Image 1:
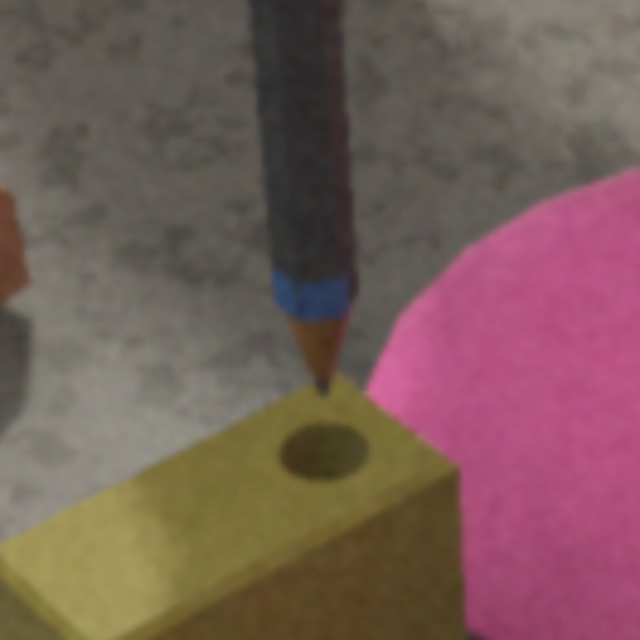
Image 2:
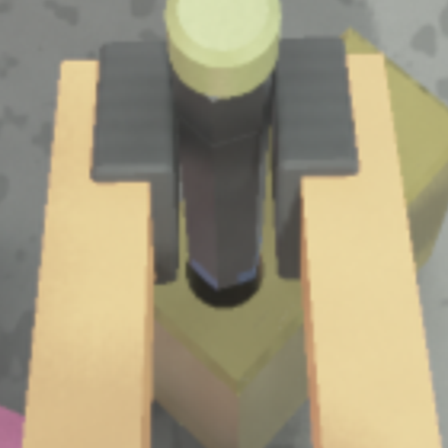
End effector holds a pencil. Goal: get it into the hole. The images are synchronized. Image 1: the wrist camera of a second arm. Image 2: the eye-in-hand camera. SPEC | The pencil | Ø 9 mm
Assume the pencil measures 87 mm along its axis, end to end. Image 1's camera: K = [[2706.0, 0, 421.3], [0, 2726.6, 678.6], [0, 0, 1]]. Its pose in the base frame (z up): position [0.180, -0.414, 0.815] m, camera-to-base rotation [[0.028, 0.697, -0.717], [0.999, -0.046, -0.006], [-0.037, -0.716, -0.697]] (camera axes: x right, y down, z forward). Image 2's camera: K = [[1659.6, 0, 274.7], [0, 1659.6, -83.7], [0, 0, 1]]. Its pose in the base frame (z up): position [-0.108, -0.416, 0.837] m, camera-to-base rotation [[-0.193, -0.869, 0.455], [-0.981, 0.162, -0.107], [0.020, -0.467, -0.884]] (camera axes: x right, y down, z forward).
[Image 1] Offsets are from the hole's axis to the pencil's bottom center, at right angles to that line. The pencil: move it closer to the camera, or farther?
Closer
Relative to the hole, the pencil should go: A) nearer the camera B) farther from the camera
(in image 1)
A
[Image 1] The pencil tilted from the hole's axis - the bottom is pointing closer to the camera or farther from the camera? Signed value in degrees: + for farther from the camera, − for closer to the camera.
-2
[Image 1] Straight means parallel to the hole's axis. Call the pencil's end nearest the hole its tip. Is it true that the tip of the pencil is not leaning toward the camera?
No
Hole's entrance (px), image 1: (324, 452)
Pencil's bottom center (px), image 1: (323, 396)
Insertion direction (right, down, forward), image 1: [0.04, 0.72, 0.70]
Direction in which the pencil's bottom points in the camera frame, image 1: [0.04, 0.74, 0.67]
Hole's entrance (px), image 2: (224, 270)
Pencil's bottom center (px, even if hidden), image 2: (226, 278)
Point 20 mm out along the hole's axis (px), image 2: (223, 222)
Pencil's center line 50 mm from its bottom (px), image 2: (224, 156)
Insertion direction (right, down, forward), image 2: [-0.02, 0.47, 0.88]
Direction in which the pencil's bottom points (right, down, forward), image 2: [-0.02, 0.44, 0.90]
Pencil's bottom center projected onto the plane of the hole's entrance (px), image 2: (226, 290)
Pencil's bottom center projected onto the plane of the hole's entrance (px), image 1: (326, 436)
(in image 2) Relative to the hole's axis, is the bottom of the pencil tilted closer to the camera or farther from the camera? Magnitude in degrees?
Farther, 2°
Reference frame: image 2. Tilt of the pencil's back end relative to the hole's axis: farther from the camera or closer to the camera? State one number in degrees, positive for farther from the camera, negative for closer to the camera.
-2
